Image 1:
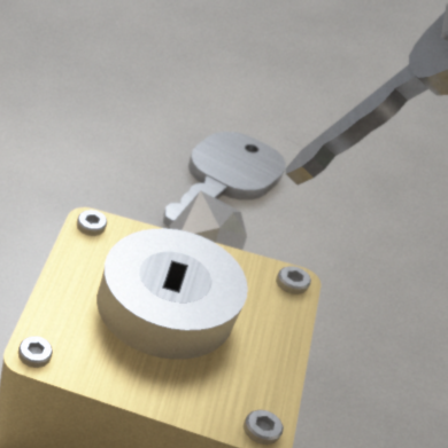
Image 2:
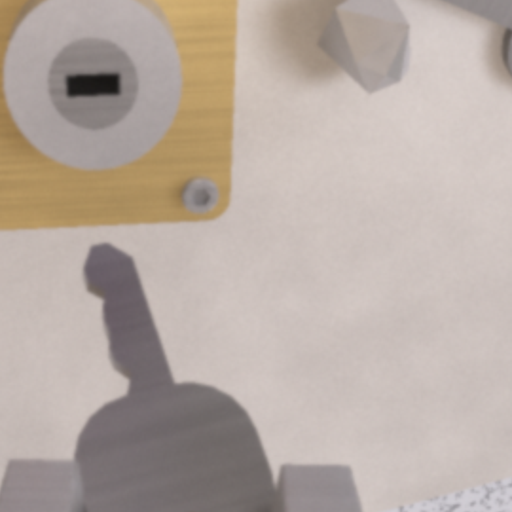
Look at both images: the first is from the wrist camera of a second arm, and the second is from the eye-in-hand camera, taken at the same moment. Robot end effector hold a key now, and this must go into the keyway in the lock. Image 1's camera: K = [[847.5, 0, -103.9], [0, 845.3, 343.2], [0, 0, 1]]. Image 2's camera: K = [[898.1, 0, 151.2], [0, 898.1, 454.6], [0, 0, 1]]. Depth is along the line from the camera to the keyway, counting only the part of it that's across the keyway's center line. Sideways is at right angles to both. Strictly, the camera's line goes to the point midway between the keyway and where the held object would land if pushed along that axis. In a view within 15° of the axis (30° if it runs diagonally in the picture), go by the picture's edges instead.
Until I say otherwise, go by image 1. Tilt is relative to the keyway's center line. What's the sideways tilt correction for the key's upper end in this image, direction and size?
Left, 29°
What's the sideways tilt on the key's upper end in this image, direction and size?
Right, 29°
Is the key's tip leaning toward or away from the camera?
It's leaning toward the camera.
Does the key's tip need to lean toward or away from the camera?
It needs to lean away from the camera.
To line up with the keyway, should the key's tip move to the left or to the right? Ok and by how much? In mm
left, 11.7 mm
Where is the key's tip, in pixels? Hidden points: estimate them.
(291, 177)
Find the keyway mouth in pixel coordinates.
(175, 276)
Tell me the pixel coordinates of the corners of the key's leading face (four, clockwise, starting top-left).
(285, 168), (297, 179), (297, 185), (285, 174)
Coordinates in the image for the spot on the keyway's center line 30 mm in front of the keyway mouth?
(221, 149)
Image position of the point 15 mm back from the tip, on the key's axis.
(376, 111)
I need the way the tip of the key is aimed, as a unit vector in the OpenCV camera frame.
[-0.55, 0.54, 0.64]
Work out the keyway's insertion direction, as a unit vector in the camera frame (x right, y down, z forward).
[0.00, 0.63, 0.77]
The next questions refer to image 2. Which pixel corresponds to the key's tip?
(98, 249)
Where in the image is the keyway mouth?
(93, 85)
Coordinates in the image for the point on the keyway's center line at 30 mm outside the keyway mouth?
(93, 172)
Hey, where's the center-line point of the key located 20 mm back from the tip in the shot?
(141, 381)
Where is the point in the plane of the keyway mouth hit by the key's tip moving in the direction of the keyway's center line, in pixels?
(97, 159)
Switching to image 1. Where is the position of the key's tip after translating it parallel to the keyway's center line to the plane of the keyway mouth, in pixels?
(237, 295)
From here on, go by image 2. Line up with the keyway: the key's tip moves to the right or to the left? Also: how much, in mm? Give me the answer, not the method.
left, 0.6 mm
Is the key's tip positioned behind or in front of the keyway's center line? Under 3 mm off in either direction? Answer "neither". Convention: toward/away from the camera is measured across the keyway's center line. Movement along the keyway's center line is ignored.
behind
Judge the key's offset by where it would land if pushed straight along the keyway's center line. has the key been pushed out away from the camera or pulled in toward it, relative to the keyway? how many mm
pushed out away from the camera, 11.7 mm
